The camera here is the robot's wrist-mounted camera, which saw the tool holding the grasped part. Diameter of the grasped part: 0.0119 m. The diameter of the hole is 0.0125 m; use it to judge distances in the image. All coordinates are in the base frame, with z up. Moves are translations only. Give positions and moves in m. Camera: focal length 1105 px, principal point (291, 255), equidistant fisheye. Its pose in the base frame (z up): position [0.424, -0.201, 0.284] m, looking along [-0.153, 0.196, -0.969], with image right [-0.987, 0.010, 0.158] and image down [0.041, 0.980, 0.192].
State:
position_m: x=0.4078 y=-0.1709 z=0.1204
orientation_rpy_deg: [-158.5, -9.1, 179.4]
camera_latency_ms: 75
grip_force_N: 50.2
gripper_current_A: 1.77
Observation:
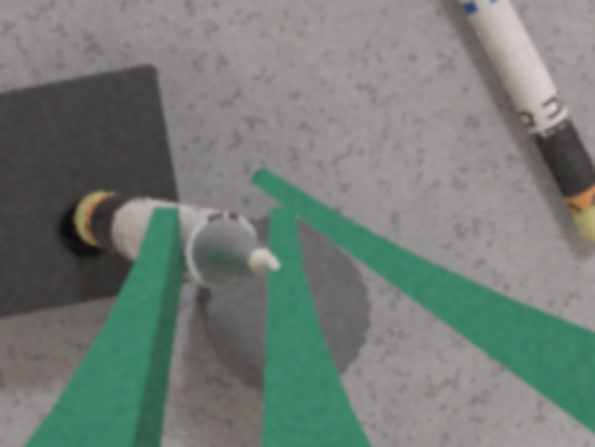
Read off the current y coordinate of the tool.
-0.1709

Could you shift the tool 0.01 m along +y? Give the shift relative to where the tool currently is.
x=0.0000 y=0.0100 z=0.0000
